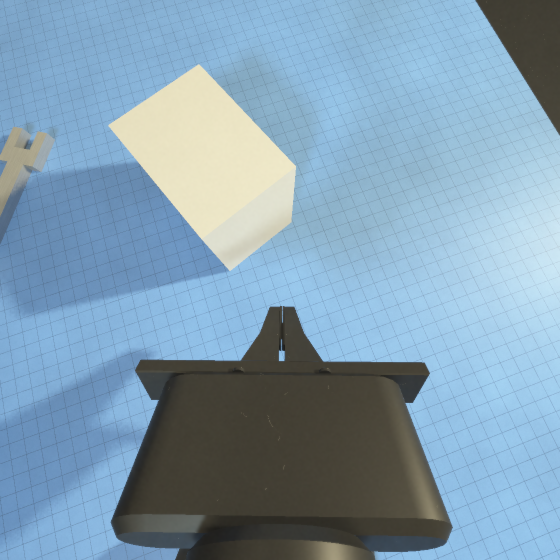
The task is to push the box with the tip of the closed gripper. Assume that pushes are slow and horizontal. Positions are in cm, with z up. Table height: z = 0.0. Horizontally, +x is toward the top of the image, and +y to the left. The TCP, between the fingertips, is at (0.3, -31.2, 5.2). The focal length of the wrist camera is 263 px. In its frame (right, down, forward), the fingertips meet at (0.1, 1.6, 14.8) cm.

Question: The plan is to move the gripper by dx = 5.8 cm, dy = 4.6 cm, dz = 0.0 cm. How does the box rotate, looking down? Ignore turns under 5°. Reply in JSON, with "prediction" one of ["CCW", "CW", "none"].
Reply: {"prediction": "CW"}

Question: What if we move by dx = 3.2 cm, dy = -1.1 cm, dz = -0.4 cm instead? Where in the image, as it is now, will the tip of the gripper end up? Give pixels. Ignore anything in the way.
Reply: (299, 256)
